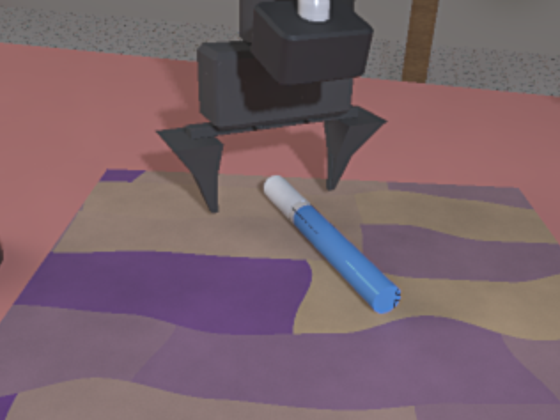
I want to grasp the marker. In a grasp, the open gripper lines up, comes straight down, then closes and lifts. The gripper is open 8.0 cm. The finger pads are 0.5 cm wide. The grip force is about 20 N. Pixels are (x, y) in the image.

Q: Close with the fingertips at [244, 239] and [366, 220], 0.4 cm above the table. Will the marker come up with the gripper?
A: Yes.
